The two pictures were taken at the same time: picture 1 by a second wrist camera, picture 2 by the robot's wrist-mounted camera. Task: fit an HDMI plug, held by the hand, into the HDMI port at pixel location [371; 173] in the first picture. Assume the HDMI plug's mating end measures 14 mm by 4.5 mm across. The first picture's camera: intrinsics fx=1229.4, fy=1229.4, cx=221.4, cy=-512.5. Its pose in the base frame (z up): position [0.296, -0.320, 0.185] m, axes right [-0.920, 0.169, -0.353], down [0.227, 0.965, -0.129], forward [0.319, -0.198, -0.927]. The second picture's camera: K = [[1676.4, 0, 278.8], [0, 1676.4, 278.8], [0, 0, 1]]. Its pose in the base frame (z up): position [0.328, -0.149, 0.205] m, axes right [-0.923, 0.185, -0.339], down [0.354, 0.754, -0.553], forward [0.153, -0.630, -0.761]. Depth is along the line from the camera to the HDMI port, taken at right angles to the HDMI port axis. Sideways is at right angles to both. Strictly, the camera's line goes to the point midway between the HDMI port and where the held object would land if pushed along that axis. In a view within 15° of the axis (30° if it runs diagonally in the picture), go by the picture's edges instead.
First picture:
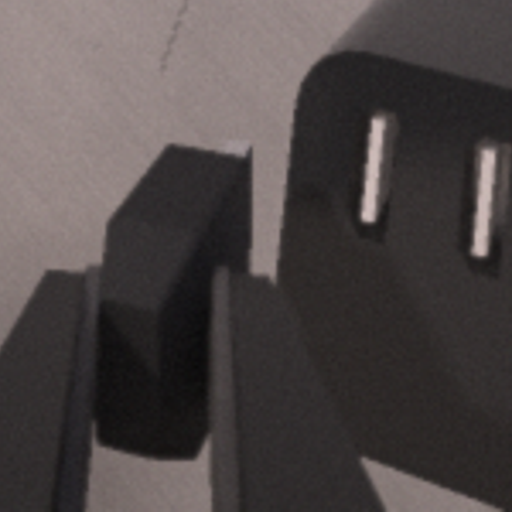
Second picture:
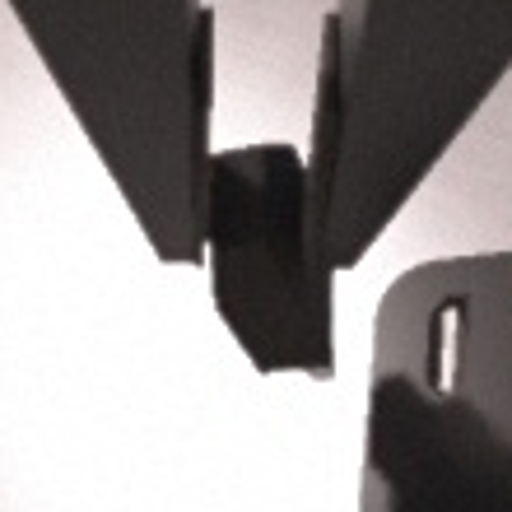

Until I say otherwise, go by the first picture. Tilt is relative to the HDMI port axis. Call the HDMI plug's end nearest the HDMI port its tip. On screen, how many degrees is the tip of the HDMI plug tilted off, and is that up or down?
5°, up

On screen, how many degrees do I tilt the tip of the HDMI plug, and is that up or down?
5°, down

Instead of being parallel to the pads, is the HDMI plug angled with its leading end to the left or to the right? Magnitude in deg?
20° right

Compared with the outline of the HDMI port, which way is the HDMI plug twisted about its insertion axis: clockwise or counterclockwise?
It's twisted counterclockwise.

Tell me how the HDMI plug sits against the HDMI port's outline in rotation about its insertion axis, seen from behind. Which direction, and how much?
Counterclockwise, 5 degrees

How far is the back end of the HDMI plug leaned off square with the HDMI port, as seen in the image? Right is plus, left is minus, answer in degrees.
2°
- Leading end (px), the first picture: (233, 203)
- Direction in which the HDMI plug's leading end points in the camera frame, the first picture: [0.31, 0.05, 0.95]
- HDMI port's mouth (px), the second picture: (446, 345)
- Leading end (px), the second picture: (318, 332)
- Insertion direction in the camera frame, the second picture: [0.34, 0.55, 0.76]
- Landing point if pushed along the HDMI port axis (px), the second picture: (344, 375)
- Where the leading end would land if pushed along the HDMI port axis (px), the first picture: (262, 168)
